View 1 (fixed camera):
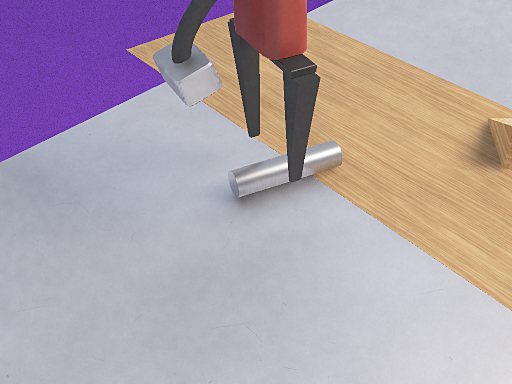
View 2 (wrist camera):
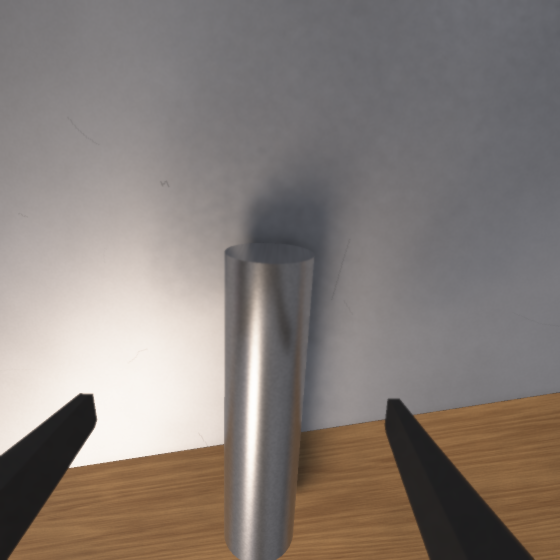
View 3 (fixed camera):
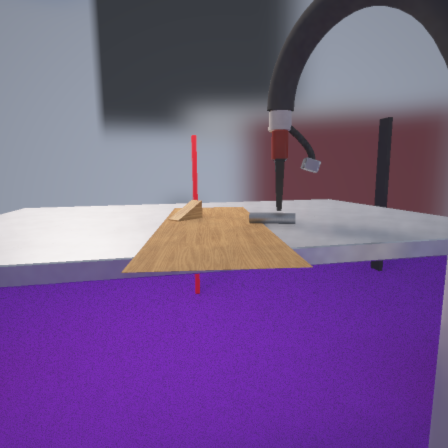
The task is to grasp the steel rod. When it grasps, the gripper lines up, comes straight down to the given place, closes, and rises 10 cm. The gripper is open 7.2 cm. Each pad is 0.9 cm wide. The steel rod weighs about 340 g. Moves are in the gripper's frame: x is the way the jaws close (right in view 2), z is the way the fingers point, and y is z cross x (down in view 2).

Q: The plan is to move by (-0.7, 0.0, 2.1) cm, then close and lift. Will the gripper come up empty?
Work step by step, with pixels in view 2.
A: Open fingertips: (104, 362) and (344, 366)
Their height above the table: 1.0 cm
Way in: clear.
The fingers overlap it by 1.4 cm from their tips.
Width at the pads: 2.4 cm
Once gripped, the pads press on it about 5° from head-on.
Weight: about 340 g
Center of mass: (263, 408), 1.4 cm horizontally from the middle of where it's gripped
The pads can hold that.
Answer: No

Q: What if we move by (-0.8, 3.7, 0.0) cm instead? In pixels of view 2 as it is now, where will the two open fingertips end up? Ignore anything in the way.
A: (85, 520) and (345, 525)

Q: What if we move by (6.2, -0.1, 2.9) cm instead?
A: (331, 349) and (557, 352)

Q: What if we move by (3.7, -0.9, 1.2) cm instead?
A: (247, 353) and (515, 357)
